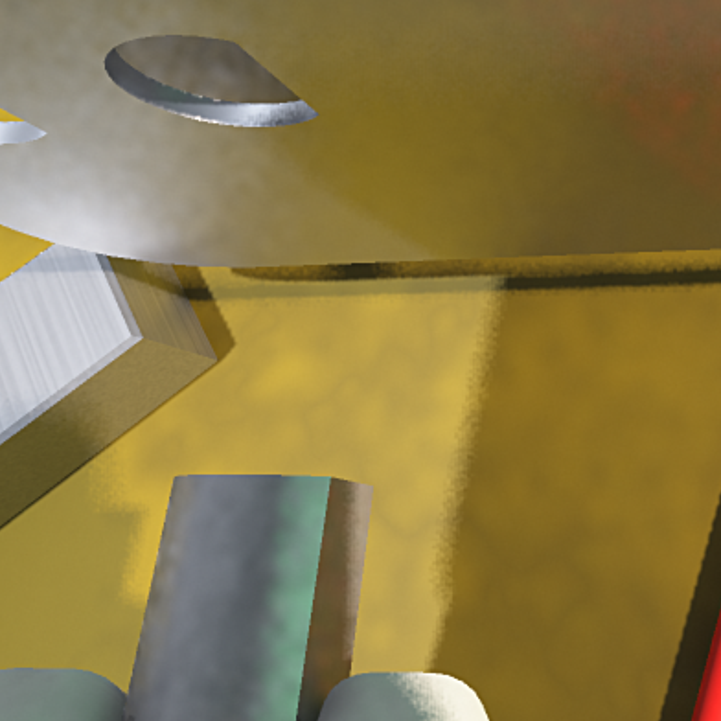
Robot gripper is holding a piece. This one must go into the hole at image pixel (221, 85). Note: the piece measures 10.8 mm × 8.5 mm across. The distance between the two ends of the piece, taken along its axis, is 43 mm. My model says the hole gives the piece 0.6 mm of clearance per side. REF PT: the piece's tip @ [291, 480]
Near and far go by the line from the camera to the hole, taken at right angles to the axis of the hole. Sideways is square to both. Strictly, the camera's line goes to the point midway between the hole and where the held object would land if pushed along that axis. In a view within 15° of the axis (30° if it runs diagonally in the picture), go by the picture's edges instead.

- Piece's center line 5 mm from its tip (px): [273, 596]
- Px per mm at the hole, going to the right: 18.9
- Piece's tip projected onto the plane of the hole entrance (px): [351, 104]
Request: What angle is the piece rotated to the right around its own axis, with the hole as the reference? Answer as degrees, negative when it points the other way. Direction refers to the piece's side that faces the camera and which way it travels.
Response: +11.5
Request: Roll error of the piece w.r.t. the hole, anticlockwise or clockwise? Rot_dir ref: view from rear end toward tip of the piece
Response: Clockwise
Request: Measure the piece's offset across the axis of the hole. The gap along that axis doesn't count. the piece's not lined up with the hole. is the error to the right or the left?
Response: to the right
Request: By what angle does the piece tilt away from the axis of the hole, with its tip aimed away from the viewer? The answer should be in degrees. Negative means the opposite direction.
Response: 0.0
